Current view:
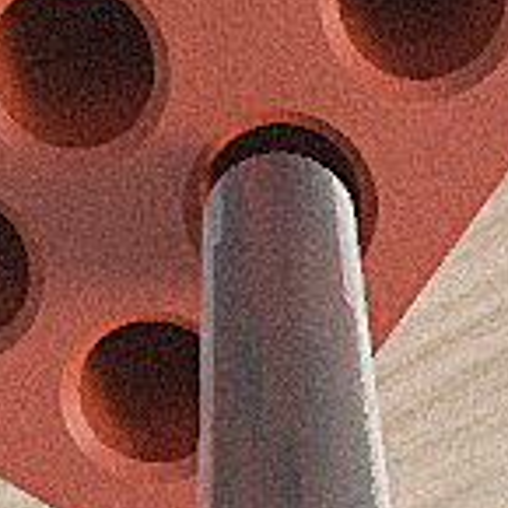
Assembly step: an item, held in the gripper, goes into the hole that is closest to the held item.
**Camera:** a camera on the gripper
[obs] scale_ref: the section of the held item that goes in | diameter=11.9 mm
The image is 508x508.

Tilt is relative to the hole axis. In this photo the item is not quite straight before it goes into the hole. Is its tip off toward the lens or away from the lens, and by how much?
Toward the lens, 5.5°
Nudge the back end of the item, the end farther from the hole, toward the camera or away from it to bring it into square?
Toward the camera
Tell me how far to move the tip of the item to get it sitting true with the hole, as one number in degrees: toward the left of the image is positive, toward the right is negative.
-2.7°
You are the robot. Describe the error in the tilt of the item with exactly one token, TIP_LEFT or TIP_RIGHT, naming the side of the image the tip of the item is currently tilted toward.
TIP_LEFT
